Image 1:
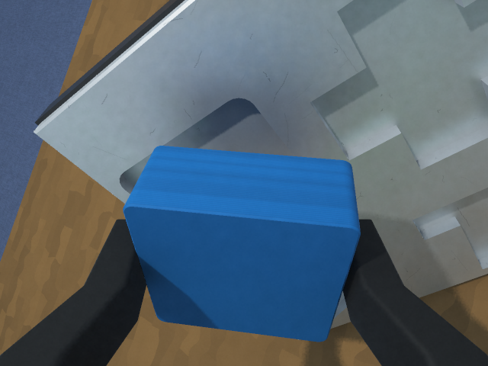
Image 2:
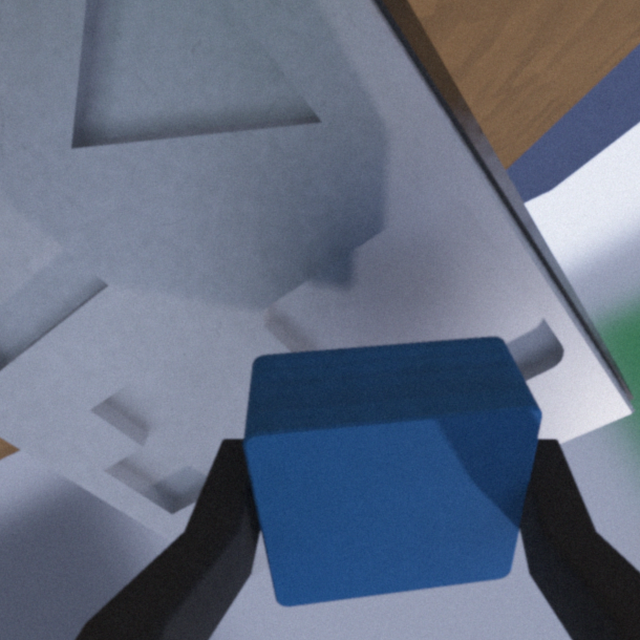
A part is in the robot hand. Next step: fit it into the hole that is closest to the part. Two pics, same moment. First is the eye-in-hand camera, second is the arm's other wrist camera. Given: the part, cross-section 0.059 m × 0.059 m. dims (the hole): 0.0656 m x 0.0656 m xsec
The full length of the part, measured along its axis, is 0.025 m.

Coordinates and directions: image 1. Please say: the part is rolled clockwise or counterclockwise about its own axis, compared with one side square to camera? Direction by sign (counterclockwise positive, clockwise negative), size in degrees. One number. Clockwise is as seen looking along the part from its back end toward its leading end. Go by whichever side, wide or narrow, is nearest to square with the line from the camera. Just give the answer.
6.0
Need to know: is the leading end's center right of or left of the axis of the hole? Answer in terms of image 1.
Right
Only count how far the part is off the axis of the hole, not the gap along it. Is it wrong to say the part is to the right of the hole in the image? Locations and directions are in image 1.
No
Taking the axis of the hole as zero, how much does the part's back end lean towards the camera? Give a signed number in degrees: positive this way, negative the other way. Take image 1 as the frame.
-2.6
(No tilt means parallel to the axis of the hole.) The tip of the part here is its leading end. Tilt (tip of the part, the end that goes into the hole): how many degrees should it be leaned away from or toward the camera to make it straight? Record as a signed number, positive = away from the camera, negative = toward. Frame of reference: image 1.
2.6°
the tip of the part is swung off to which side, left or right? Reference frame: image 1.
right
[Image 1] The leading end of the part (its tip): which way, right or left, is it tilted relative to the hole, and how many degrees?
Right, 8.3°
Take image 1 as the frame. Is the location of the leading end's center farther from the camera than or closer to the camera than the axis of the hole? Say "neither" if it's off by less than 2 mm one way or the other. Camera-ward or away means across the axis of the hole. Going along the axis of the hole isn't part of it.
Closer
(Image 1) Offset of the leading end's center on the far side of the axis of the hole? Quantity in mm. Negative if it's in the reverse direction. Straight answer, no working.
-11.3
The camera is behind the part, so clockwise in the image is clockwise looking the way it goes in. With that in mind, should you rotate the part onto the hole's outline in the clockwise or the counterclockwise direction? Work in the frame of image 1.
Rotate it in the counterclockwise direction.
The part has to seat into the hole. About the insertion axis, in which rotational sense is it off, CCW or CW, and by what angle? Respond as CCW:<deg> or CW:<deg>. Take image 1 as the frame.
CW:35.9
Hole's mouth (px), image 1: (225,192)
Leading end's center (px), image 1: (249,220)
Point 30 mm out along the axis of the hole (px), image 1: (223,247)
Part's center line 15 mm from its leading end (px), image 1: (243,255)
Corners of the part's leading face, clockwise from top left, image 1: (152,143), (354,159), (324,279), (176,262)
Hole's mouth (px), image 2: (416,338)
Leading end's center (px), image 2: (382,436)
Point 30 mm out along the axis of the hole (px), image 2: (420,413)
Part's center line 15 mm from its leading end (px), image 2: (390,481)
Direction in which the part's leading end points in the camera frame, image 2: [-0.13, -0.55, 0.82]
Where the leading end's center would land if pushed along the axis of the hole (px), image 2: (384,367)
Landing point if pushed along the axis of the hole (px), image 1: (248,171)
